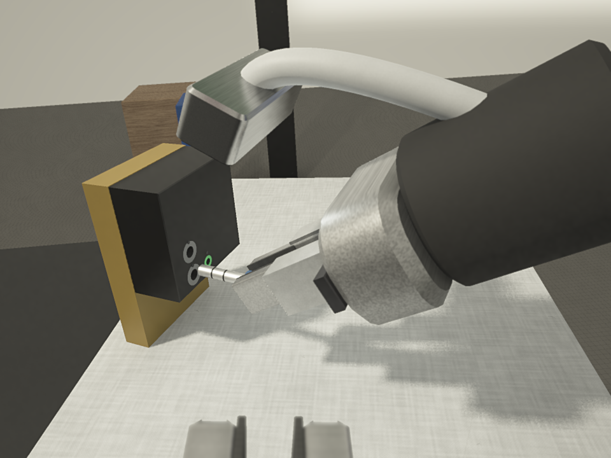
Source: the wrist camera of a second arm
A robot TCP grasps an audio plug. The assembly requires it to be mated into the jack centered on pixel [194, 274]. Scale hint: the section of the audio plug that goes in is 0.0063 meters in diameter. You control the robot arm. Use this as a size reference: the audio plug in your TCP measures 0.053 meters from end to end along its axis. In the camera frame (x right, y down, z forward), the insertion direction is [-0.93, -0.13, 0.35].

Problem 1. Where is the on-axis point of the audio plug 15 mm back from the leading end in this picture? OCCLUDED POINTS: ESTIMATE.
[223, 274]
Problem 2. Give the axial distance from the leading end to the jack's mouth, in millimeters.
8.5
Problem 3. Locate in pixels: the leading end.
[200, 269]
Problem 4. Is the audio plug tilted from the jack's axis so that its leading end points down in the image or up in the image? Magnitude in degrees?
2° up
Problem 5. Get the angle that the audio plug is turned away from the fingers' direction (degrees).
32
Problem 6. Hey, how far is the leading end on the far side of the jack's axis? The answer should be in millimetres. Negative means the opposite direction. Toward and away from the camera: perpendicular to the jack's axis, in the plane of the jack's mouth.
-8.6
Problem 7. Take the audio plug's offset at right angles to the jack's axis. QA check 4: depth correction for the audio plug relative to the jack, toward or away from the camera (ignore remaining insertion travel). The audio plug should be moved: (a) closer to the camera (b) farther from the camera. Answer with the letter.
b
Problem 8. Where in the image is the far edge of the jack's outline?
[197, 275]
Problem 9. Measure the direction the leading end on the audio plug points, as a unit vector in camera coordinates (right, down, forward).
[-0.91, -0.16, 0.37]
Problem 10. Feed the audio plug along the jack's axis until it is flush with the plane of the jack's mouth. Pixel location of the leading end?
[187, 267]
